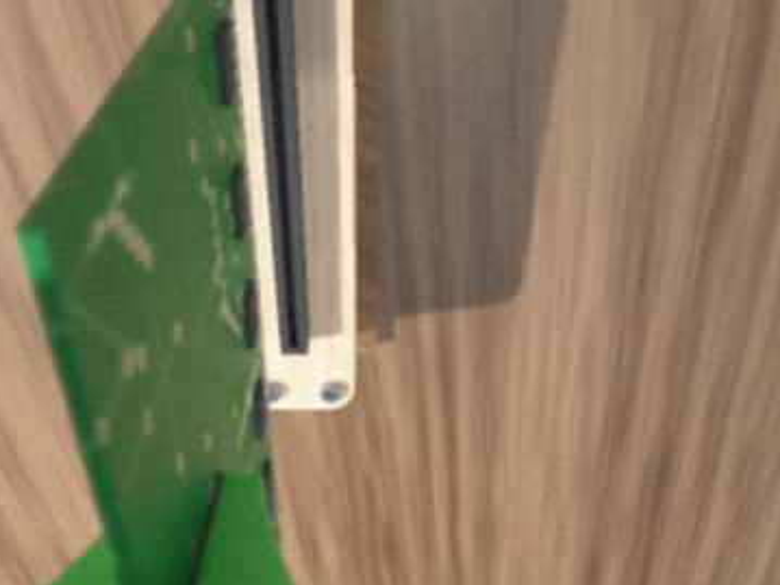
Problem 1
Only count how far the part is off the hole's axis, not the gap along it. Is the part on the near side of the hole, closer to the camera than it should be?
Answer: No
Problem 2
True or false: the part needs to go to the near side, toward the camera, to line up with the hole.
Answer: True
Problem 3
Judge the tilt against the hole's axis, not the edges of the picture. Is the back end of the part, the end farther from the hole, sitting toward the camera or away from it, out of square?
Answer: Toward the camera
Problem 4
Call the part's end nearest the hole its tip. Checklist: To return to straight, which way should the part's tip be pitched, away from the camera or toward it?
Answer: The tip should be pitched 2° toward the camera.
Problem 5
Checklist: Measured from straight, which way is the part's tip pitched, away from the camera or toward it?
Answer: The tip is pitched 2° away from the camera.
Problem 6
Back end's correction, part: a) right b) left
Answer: a
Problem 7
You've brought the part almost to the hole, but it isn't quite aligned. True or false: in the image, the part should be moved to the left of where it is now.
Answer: True
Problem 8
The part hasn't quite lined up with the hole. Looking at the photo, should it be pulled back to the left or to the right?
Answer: It should be pulled back to the left.
